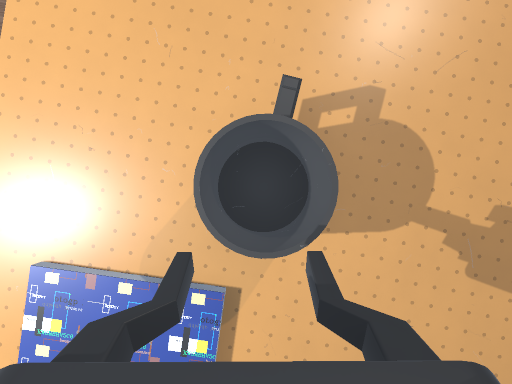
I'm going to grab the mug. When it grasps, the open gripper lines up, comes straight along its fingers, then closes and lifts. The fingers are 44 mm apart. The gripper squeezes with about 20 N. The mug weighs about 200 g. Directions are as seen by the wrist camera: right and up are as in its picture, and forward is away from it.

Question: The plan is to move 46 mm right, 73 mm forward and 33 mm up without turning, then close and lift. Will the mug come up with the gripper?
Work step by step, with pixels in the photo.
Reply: Open fingertips: (289, 183) and (358, 183)
Their height above the table: 53 mm
Way in: clear.
The fingers overlap it by 31 mm from their tips.
Width at the pads: 5 mm
Once gripped, the pads press on it about 5° from head-on.
Weight: about 200 g
Center of mass: (266, 178)
The pads can hold that.
Answer: Yes.
